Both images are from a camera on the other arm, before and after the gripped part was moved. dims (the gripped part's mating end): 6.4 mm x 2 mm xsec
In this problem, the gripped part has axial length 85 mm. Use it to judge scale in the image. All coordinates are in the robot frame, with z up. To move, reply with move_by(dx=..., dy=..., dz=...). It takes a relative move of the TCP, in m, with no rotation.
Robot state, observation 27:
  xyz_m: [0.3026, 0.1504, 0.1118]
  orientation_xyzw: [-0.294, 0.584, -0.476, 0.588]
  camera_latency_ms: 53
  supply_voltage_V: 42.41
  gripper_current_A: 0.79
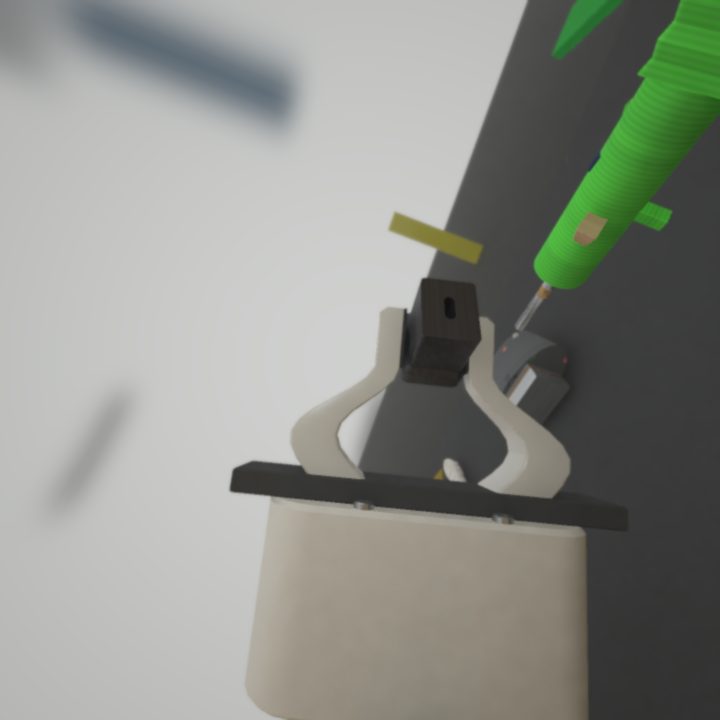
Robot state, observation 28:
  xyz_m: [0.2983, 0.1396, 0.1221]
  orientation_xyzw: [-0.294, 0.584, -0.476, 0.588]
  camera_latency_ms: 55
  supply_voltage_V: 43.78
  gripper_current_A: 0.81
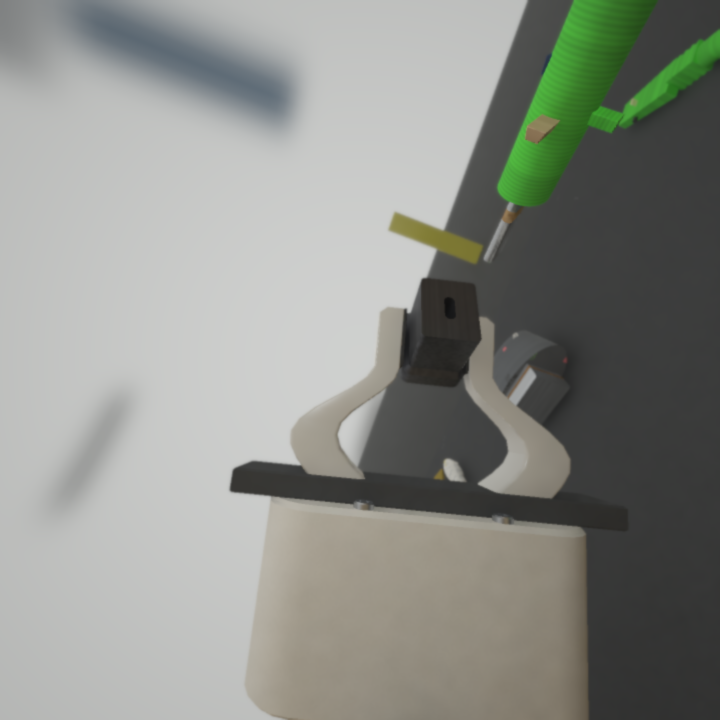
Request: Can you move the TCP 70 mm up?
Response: move_by(dx=0.0000, dy=0.0000, dz=0.0700)
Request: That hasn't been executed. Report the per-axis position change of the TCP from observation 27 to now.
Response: [-0.0043, -0.0108, 0.0103]
